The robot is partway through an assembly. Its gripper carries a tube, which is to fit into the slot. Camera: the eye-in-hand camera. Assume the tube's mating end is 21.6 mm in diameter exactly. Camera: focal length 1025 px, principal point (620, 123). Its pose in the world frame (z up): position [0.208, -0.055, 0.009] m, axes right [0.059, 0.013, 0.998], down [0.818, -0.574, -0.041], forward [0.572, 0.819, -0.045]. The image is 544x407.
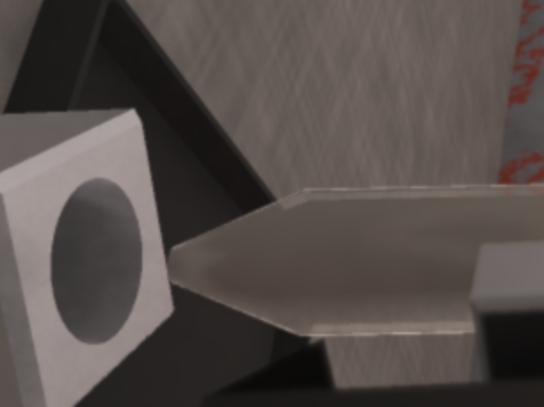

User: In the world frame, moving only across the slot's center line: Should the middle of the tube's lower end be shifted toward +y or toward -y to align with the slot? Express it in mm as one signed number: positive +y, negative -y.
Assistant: 2.0

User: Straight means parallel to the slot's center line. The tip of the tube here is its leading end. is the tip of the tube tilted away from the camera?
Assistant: no

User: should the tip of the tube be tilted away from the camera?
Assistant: yes

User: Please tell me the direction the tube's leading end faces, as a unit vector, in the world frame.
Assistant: [-0.04, -0.02, -1.00]

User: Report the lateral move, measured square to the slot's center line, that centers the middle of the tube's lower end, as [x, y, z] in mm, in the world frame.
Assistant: [0.3, 2.0, 0.0]

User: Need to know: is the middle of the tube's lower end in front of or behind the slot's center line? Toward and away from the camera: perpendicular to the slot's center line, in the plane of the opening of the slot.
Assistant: In front

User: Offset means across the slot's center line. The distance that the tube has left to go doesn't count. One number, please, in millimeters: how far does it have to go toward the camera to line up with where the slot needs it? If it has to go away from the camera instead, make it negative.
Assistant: -1.7 mm

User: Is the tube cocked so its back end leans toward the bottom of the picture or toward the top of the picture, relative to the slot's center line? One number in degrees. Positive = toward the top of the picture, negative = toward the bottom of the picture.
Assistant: -1

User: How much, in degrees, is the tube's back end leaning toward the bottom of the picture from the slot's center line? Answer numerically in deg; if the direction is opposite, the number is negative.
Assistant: 1
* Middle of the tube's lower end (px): (175, 264)
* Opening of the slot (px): (100, 260)
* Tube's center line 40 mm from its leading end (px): (443, 259)
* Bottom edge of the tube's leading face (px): (174, 283)
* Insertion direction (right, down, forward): [-1.00, 0.04, 0.04]
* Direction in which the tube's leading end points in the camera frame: [-1.00, 0.02, 0.01]
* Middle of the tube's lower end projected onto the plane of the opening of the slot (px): (93, 267)
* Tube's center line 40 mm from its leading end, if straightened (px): (441, 255)
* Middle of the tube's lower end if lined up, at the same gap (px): (180, 257)
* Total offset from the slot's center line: 2.0 mm
